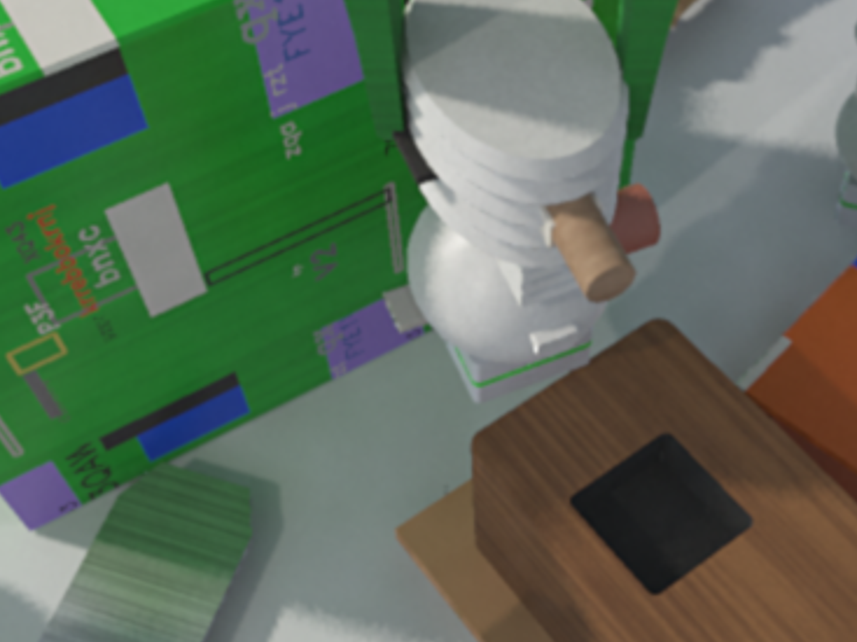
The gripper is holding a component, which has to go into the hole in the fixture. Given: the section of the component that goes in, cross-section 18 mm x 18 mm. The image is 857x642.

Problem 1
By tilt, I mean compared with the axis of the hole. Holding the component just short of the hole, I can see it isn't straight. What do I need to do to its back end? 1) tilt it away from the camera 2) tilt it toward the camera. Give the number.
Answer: 1
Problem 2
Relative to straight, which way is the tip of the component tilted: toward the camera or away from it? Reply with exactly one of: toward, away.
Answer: away
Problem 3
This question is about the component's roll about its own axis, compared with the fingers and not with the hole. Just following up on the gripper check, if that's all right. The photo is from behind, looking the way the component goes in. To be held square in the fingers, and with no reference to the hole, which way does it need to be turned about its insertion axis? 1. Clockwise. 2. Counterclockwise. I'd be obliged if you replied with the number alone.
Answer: 1
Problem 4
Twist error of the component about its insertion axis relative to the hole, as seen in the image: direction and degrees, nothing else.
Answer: clockwise 14°
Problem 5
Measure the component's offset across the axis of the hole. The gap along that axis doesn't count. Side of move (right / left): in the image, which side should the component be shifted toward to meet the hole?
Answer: Right
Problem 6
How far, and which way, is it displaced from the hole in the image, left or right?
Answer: 24 mm left
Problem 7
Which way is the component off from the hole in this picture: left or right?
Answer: left
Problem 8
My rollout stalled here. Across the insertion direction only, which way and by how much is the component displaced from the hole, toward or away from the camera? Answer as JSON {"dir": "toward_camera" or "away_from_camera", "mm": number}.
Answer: {"dir": "away_from_camera", "mm": 25}
